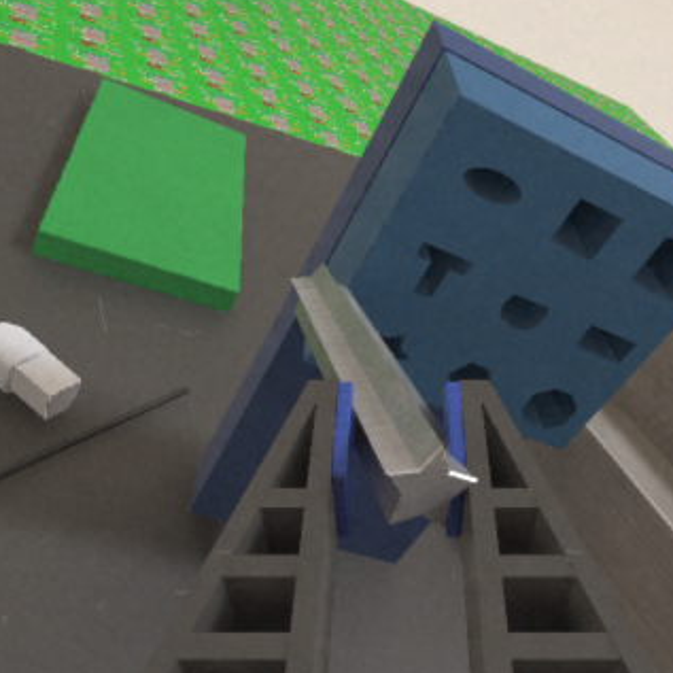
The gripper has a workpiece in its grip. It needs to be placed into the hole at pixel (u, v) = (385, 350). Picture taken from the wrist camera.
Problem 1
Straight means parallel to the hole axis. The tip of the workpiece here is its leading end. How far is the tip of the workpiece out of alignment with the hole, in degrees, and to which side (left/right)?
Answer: 12 degrees, left
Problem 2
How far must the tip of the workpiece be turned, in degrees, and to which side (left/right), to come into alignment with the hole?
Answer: 12 degrees, right
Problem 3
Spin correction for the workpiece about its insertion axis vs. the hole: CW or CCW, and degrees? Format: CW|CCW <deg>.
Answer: CW 28
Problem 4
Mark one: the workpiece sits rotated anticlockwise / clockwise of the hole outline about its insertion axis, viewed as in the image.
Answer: anticlockwise
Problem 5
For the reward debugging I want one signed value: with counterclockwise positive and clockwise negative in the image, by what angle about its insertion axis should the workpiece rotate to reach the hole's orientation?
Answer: -28°
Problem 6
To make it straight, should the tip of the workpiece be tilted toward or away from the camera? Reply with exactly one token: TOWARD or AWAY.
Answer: TOWARD
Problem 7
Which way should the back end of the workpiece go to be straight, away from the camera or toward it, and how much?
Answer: Away from the camera, 15 degrees.
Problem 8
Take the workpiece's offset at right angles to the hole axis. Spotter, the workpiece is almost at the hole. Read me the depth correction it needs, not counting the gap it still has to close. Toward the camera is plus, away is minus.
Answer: -22.0 mm
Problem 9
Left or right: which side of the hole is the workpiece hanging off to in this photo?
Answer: left
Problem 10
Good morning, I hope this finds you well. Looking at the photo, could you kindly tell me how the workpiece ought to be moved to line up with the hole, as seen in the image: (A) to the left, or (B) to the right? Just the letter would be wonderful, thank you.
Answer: B
